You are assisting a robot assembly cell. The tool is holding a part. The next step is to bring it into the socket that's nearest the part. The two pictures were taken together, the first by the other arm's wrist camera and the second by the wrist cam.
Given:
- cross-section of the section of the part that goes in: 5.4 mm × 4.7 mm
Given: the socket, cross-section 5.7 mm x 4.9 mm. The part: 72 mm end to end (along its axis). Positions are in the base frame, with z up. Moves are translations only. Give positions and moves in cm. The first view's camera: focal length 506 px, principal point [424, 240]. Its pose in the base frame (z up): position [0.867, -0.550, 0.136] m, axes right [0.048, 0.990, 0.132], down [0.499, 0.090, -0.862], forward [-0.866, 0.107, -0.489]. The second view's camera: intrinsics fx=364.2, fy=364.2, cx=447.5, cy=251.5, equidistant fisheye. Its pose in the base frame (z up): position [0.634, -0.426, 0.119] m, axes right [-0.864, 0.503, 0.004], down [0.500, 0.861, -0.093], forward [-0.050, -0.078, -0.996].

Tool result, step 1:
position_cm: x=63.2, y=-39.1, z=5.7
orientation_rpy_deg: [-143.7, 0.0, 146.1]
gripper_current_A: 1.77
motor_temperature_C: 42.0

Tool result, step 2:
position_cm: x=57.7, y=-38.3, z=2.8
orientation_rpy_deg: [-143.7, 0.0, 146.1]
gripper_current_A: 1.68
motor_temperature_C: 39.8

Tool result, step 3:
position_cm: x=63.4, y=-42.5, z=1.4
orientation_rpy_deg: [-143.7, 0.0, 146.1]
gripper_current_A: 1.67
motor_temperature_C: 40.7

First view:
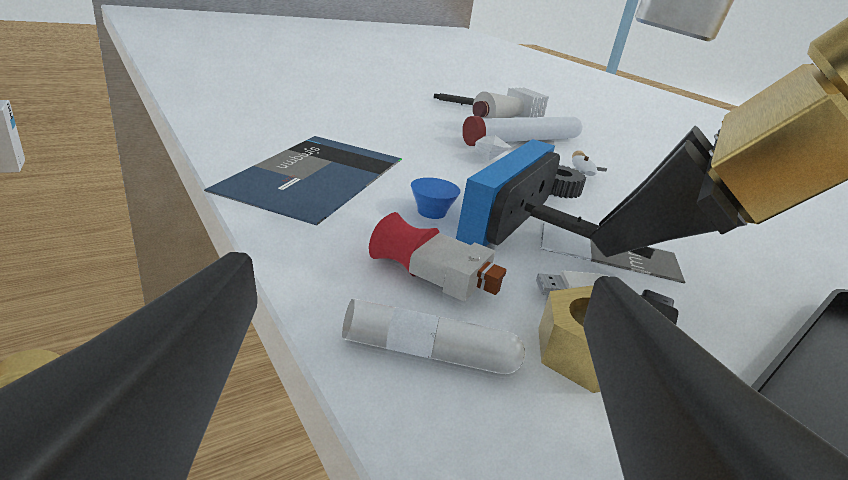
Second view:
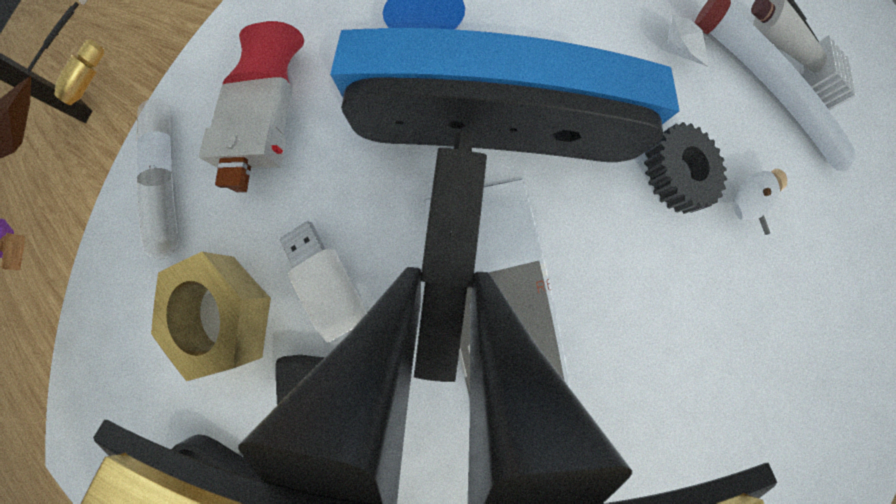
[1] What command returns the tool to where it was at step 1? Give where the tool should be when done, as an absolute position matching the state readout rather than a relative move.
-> x=63.2, y=-39.1, z=5.7

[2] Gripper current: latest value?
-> 1.67 A
